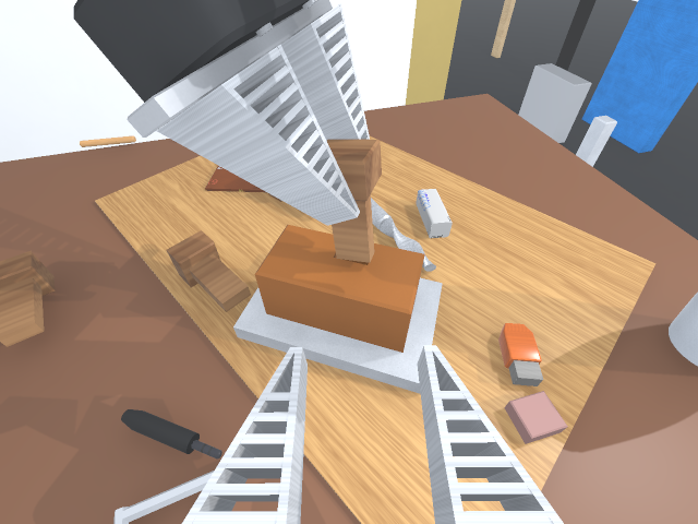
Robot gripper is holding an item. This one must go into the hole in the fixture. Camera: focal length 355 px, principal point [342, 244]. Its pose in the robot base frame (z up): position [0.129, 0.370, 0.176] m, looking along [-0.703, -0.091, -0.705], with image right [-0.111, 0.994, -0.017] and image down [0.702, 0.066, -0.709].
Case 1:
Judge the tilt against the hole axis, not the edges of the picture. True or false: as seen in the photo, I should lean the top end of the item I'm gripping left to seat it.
False
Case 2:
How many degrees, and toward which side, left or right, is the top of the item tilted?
6 degrees, left
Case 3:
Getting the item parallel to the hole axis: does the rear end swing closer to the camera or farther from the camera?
closer
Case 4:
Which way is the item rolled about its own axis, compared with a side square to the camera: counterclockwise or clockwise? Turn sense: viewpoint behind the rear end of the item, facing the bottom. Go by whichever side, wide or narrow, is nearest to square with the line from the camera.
clockwise
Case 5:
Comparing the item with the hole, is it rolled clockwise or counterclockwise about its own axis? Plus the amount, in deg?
0 degrees
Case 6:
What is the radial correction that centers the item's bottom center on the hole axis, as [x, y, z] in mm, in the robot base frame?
[-3.5, -1.6, 0.0]
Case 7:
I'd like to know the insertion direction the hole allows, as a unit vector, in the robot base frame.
[0.00, 0.00, -1.00]
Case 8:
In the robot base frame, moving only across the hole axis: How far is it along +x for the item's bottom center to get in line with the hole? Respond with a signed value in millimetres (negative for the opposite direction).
-3.5
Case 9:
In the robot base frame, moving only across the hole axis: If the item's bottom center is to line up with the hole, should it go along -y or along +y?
-y
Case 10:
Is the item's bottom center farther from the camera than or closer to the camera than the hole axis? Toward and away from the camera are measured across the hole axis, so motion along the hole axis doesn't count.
closer
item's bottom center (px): [355, 255]
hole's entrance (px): [353, 254]
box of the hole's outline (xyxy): [333, 245, 372, 265]
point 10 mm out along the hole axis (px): [353, 240]
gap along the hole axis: 3.5 mm
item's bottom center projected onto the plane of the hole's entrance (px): [355, 260]
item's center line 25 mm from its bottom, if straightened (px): [356, 216]
